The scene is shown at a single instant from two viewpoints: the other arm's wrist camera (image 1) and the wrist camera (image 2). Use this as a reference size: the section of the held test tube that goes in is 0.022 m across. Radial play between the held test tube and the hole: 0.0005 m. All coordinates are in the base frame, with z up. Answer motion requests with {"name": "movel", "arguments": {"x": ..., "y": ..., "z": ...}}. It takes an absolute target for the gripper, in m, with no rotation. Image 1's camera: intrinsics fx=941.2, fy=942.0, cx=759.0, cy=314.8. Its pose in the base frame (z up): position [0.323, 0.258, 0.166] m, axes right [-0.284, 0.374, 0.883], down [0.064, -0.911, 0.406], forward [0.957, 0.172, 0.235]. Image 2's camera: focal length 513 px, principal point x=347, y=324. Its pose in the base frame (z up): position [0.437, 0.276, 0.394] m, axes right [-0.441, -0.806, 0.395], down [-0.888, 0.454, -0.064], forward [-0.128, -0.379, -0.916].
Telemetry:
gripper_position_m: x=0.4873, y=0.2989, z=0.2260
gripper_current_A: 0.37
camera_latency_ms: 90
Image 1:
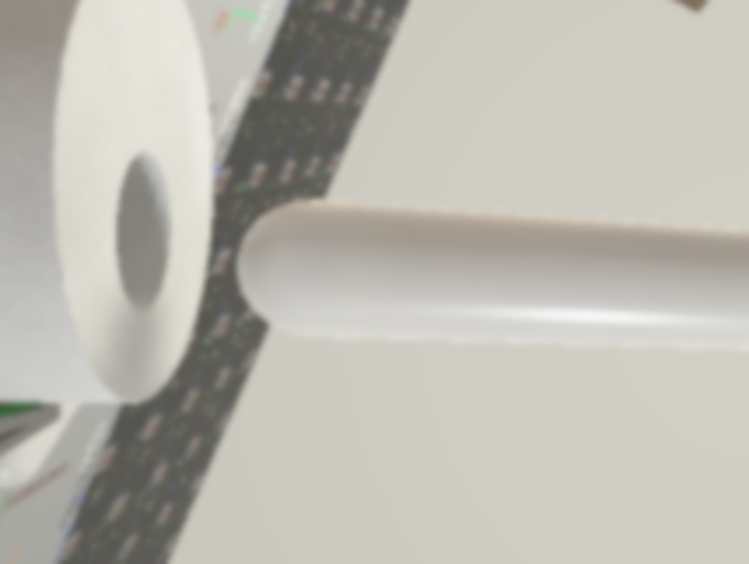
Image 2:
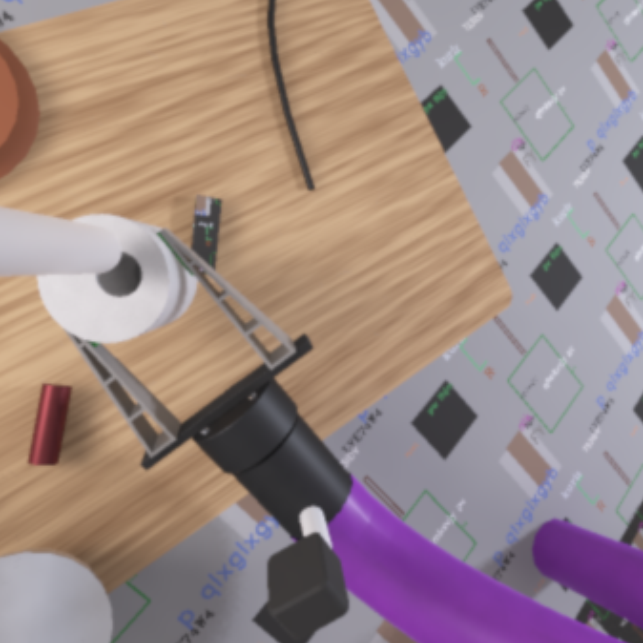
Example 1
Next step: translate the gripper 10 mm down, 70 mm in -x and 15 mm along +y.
{"name": "movel", "arguments": {"x": 0.4173, "y": 0.3139, "z": 0.2160}}
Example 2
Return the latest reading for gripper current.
0.37 A
